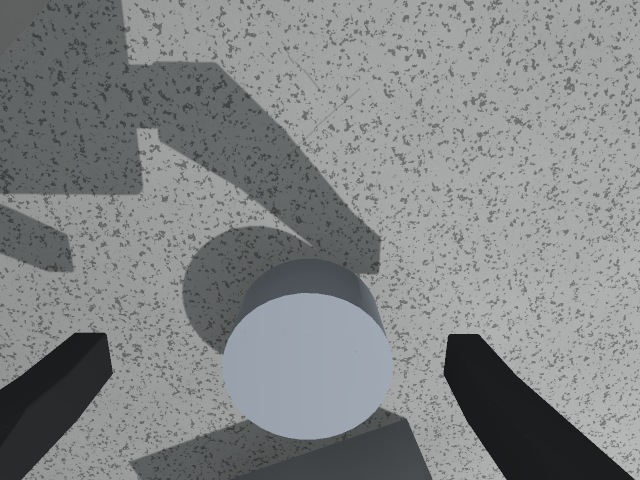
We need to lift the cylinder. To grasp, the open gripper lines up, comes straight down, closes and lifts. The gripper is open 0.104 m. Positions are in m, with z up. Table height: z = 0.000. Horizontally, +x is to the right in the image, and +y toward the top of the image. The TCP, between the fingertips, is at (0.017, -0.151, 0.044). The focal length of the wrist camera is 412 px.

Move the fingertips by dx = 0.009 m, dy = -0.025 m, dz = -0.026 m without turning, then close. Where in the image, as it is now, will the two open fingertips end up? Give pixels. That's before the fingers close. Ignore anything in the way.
(174, 371) and (440, 372)

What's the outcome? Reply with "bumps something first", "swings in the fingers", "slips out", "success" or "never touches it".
success

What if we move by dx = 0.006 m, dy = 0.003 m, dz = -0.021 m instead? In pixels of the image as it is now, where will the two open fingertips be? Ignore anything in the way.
(152, 314) and (443, 315)

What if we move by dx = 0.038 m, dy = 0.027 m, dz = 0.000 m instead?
(226, 272) and (581, 274)
